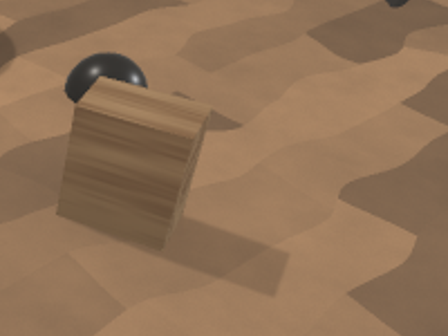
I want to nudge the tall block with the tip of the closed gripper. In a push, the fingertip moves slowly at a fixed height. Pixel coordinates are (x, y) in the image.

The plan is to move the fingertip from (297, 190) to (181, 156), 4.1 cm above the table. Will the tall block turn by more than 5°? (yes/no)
no
